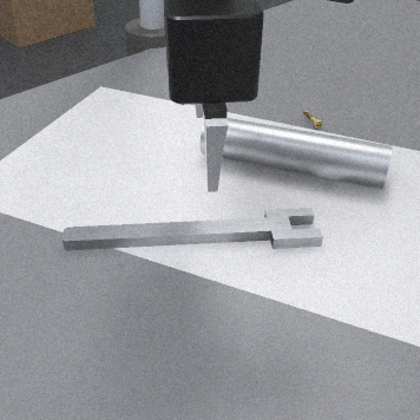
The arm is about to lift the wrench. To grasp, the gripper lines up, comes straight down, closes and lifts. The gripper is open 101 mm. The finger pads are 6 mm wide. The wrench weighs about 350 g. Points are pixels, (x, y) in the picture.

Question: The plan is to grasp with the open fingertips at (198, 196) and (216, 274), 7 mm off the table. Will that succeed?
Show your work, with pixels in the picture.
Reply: Way in: clear.
The fingers overlap it by 4 mm from their tips.
Width at the pads: 17 mm
Once gripped, the pads press on it head-on.
Weight: about 350 g
Center of mass: (203, 231), 3 mm horizontally from the middle of where it's gripped
The pads can hold that.
Answer: Yes.
